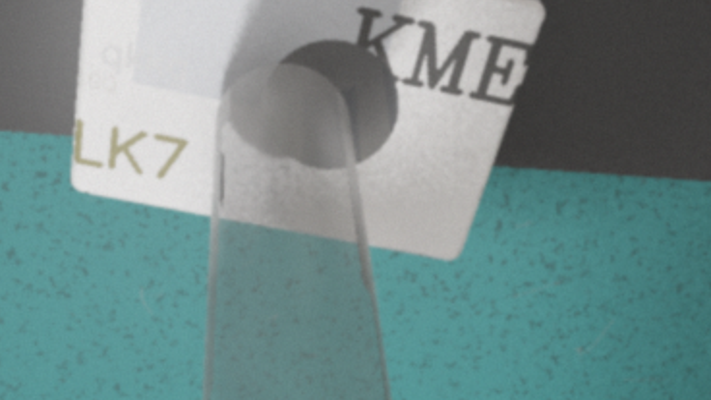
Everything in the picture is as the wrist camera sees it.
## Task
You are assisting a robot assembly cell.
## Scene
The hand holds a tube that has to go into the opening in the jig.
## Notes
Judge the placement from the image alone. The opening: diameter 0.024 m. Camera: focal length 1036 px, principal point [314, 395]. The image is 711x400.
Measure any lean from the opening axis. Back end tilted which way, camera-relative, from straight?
Away from the camera.
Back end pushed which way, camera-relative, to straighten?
Toward the camera.
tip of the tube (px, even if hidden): [282, 124]
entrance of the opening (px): [330, 107]
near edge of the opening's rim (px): [332, 39]
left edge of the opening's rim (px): [262, 106]
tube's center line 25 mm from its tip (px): [286, 203]
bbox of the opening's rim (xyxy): [262, 39, 398, 169]
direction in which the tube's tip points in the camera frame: [-0.05, -0.68, 0.73]
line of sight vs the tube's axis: 28 degrees
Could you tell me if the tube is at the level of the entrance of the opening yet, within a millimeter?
no
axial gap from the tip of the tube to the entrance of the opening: 6 mm
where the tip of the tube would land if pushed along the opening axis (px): [283, 110]
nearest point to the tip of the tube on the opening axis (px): [331, 121]
